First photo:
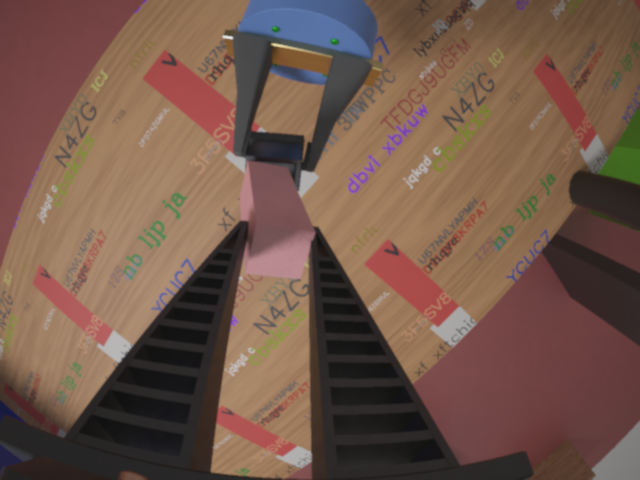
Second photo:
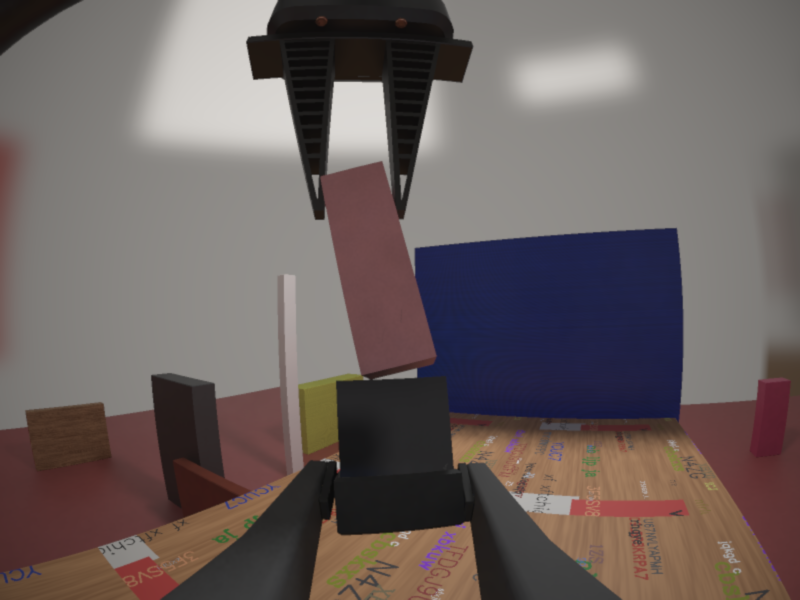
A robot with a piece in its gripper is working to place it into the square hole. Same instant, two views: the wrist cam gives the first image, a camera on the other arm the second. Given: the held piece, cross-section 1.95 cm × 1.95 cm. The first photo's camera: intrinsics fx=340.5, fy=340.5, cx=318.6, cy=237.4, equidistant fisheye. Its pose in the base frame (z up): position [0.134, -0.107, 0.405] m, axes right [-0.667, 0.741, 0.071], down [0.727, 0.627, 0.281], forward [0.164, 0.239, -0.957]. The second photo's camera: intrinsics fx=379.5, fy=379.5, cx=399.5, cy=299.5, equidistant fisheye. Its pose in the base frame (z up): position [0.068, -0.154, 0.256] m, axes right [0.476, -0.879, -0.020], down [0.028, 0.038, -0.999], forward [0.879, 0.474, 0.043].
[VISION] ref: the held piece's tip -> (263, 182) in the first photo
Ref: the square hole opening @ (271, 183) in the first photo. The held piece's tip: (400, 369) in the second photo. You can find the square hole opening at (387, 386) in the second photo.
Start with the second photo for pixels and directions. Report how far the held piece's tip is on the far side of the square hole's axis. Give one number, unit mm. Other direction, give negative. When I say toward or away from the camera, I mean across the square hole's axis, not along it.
-1.4

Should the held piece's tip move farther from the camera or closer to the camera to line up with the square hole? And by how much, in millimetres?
Farther, 1.4 mm

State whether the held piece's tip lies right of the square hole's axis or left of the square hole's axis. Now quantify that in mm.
Right, 4.0 mm

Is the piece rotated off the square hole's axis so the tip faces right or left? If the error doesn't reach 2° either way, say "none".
Right

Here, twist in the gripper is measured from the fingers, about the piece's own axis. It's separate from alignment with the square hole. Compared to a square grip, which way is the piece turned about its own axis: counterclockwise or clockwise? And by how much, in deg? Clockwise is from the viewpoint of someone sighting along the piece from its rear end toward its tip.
Clockwise, 10°

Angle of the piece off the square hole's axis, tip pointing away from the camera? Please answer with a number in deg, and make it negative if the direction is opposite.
4

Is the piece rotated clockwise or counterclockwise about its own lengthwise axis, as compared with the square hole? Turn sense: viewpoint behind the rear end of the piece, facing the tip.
Clockwise
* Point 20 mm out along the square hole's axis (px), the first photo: (268, 202)
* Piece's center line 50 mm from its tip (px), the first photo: (275, 236)
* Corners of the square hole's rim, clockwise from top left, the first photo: (251, 161), (294, 165), (291, 203), (250, 200)
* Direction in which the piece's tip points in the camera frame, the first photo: [-0.23, -0.52, 0.82]
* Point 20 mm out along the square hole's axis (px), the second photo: (383, 317)
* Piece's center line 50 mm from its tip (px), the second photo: (362, 212)
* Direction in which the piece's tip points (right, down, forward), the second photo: [0.24, 0.93, -0.27]
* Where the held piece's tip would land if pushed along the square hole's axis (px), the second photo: (401, 384)
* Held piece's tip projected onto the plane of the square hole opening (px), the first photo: (264, 179)

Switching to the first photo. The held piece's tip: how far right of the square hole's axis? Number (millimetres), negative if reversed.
-4.0

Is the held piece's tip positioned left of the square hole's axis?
Yes
